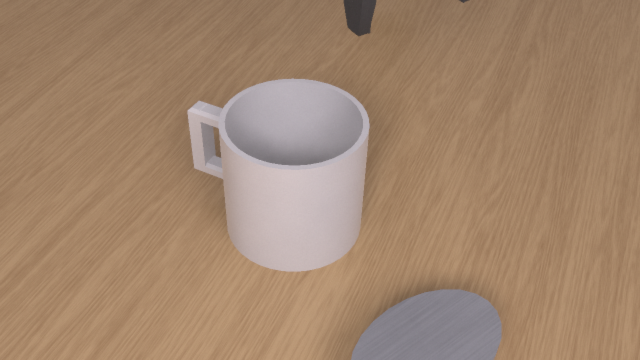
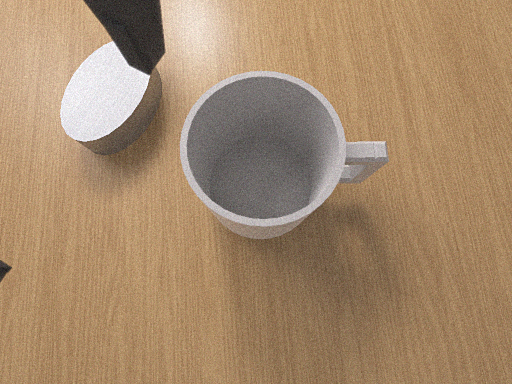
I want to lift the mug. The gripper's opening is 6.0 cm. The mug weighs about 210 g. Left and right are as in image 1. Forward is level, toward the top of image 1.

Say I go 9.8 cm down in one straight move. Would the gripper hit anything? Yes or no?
Yes
